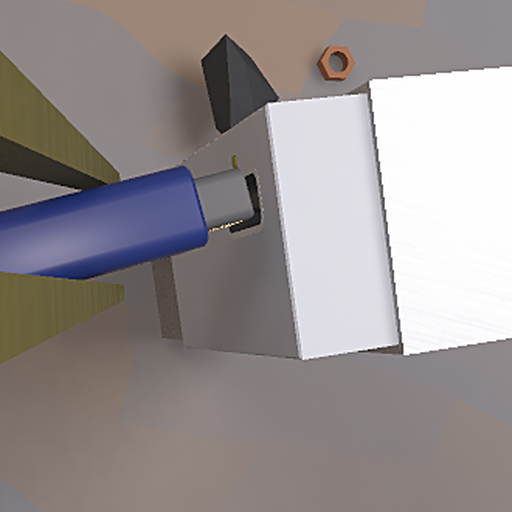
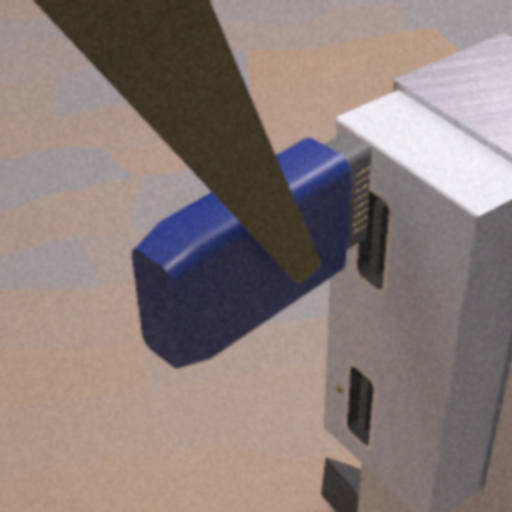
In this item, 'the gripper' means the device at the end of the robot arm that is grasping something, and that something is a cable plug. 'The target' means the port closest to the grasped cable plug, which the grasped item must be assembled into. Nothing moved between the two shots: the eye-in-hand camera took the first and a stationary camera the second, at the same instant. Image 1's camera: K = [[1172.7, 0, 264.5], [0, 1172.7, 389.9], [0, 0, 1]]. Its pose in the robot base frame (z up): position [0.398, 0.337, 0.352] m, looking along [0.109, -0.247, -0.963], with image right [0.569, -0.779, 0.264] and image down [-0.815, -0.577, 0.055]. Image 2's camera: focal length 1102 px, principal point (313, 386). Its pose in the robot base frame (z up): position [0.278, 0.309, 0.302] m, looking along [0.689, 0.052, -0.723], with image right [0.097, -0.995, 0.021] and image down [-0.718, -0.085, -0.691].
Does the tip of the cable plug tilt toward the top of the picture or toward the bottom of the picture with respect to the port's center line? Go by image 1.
Up
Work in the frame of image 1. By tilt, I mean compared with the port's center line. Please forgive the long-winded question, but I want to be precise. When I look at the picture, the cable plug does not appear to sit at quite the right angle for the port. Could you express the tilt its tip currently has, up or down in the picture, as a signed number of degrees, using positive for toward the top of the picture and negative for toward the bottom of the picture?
+8°
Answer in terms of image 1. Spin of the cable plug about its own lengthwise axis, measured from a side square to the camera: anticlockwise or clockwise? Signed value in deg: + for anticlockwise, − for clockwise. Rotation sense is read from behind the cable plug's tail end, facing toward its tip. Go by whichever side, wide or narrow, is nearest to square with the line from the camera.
2
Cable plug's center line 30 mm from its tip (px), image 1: (27, 252)
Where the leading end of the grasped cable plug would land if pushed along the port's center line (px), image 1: (266, 194)
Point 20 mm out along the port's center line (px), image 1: (115, 219)
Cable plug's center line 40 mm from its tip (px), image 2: (182, 294)
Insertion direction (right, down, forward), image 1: [0.95, -0.16, 0.25]
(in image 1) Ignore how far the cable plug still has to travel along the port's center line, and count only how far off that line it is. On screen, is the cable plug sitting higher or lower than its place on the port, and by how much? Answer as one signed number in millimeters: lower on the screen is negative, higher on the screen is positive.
+1 mm
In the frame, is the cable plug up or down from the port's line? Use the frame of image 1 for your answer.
It's up from the line in the frame.
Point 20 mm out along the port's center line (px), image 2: (287, 283)
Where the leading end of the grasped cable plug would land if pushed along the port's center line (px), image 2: (377, 176)
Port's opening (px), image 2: (372, 240)
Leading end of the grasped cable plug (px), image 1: (231, 199)
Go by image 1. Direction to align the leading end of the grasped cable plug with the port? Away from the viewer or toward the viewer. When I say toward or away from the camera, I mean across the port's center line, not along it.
Away
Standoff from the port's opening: 5 mm
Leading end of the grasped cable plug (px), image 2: (354, 186)
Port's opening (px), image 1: (241, 204)
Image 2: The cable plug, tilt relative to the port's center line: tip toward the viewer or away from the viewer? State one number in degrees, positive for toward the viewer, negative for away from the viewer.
-5
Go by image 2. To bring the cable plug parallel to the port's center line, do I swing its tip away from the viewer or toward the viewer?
Toward
